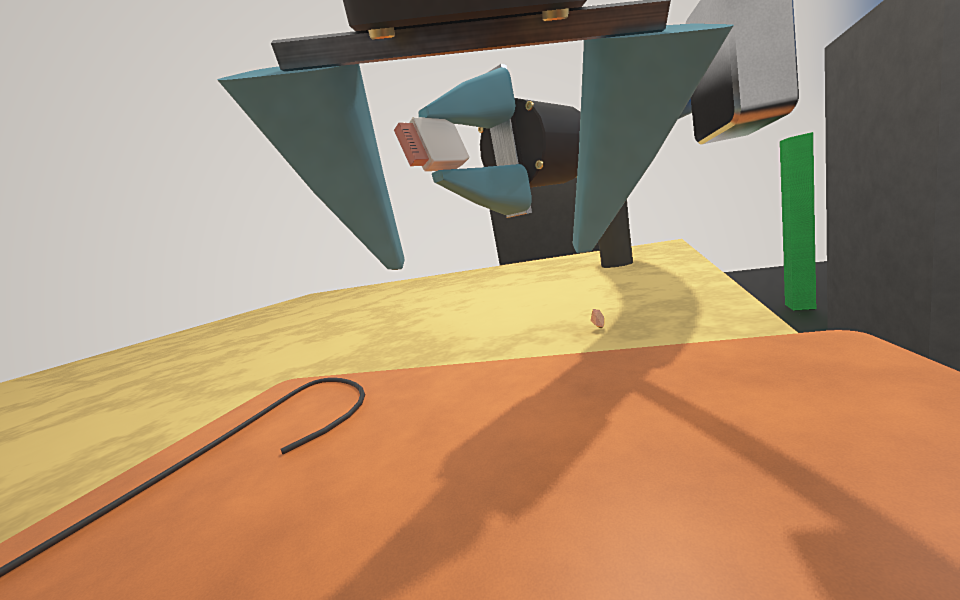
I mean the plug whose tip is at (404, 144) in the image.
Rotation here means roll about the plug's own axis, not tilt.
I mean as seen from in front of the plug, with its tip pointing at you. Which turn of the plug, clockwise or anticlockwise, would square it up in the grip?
clockwise
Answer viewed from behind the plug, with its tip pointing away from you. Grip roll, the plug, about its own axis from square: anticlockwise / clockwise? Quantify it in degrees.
clockwise, 18 degrees
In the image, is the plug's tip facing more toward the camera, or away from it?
toward
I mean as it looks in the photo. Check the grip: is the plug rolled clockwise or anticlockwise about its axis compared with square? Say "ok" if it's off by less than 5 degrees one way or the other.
anticlockwise
